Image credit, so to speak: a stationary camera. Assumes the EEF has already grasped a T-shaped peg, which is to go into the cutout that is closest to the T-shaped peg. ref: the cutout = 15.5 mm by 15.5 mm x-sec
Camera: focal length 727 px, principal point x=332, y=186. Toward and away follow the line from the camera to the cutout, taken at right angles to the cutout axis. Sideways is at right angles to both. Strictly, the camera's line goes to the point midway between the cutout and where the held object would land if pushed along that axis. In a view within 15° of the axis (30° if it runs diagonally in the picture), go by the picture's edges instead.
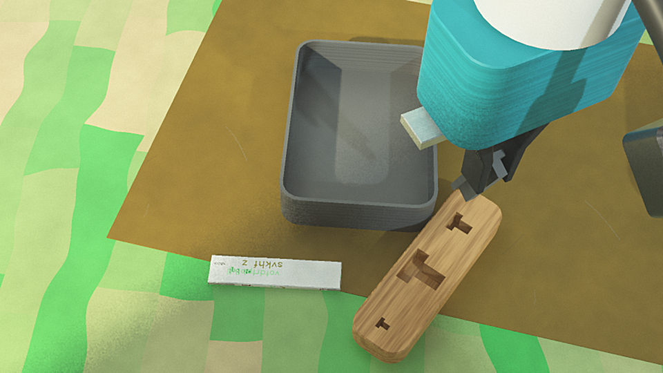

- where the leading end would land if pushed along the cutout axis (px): x=452, y=228
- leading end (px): x=464, y=190
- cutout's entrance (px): x=460, y=225
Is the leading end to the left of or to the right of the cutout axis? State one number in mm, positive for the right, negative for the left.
-4
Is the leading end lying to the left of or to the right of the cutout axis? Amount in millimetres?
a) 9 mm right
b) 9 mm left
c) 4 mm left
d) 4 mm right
c
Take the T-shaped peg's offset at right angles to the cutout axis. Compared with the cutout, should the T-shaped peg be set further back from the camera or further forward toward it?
Further back
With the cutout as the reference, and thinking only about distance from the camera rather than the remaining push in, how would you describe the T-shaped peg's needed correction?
Further from the camera
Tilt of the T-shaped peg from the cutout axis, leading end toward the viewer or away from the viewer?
away
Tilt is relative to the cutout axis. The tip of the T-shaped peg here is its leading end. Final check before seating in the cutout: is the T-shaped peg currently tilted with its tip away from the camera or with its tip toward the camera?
It is tilted with its tip 17° away from the camera.
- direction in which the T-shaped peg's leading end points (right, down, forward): [-0.14, 0.25, 0.96]
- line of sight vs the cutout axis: 34°
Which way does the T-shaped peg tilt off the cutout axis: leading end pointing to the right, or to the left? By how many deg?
left, 13°
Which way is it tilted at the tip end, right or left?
left
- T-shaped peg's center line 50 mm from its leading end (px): x=492, y=168
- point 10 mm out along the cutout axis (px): x=463, y=217
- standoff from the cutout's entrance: 46 mm
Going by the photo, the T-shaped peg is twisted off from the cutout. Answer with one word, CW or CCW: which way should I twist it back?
CCW
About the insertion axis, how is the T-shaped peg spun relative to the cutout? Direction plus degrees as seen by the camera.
CW 27°
